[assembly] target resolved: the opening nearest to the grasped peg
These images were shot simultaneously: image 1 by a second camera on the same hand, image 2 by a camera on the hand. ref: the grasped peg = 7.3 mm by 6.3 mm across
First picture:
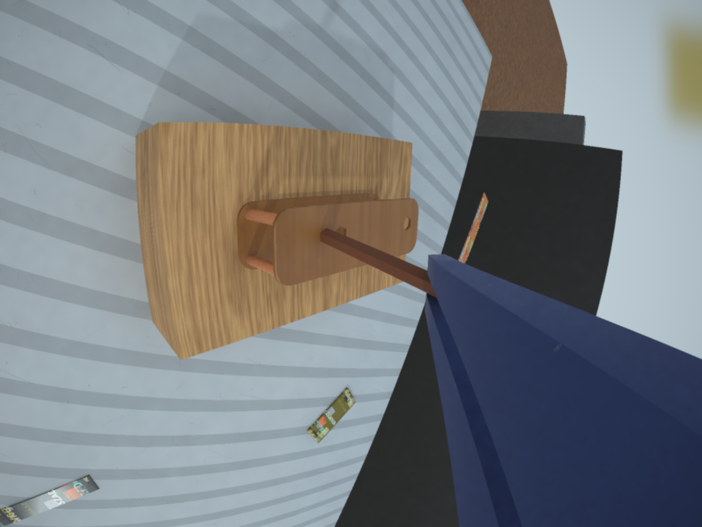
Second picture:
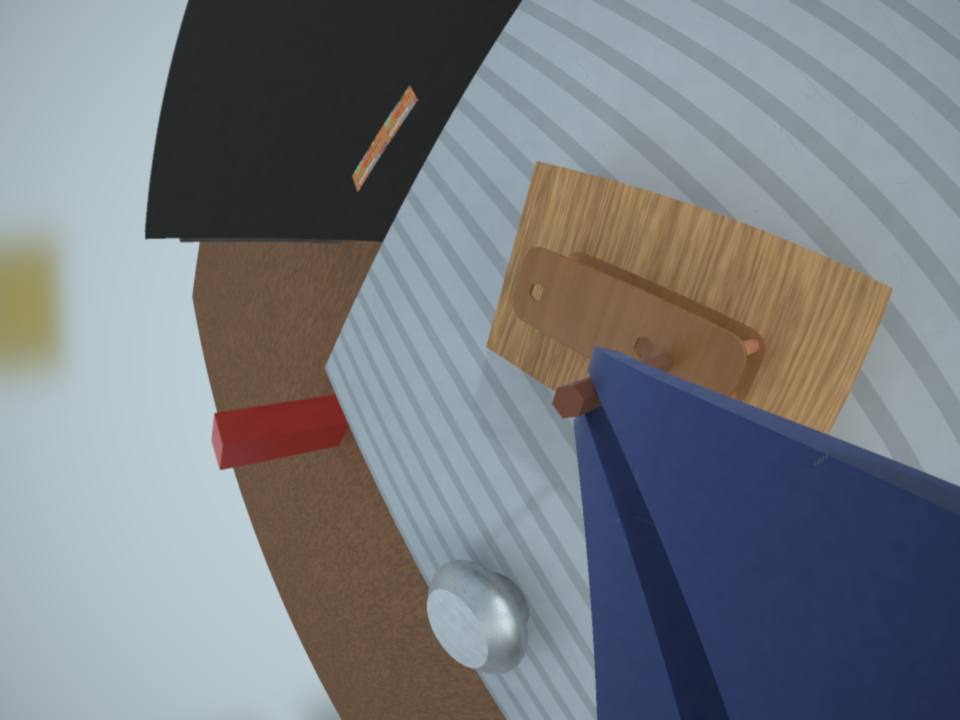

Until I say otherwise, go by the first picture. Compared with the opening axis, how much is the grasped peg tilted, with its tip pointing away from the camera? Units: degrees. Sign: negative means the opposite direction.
+7
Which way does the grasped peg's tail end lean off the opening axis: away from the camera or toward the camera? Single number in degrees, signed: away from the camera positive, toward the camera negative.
-7
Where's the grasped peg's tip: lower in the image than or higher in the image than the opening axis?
Lower
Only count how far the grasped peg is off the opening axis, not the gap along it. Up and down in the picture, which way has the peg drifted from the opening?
Down
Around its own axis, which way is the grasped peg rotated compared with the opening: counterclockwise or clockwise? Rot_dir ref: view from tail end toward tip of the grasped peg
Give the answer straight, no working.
Counterclockwise
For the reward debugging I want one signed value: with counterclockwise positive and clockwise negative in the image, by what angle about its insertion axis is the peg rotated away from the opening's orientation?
5°
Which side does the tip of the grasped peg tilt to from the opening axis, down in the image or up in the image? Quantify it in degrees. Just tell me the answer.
Up, 6 deg
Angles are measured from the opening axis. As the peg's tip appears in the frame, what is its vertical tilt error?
Tip tilted up
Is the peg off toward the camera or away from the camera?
toward the camera
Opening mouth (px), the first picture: [340, 234]
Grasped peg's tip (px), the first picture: [326, 235]
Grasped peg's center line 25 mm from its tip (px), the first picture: [362, 252]
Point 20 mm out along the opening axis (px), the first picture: [374, 242]
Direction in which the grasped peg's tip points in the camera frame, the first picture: [-0.60, -0.31, 0.74]
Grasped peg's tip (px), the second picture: [664, 361]
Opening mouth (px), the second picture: [643, 347]
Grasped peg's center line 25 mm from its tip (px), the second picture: [643, 370]
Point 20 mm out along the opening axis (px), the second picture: [615, 352]
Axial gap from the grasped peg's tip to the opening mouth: 1 mm
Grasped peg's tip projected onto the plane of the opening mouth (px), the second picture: [665, 361]
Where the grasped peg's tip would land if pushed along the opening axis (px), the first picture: [325, 235]
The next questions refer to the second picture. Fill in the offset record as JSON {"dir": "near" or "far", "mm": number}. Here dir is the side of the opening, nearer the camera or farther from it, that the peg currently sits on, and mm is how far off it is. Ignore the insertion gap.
{"dir": "near", "mm": 7}
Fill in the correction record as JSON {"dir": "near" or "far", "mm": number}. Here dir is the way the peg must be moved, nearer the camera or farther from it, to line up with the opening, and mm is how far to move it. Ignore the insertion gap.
{"dir": "far", "mm": 7}
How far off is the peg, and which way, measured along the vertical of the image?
6 mm toward the bottom
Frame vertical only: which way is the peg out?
Toward the bottom
